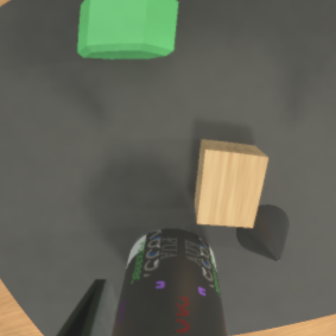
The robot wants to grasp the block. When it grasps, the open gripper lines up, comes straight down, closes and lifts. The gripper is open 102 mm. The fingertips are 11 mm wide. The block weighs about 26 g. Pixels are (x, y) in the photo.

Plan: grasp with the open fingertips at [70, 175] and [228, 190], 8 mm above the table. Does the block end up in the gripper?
No.
